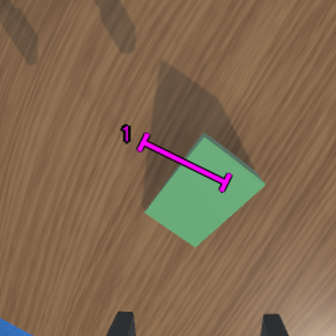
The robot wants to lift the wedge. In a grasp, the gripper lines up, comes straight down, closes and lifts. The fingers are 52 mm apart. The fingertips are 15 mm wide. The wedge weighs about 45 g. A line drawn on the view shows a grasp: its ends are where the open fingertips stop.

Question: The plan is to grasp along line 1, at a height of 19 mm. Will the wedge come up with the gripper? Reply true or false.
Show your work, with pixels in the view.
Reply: Open fingertips: [143, 142] and [225, 182]
Way in: a finger hits the wedge at [244, 179].
Answer: false
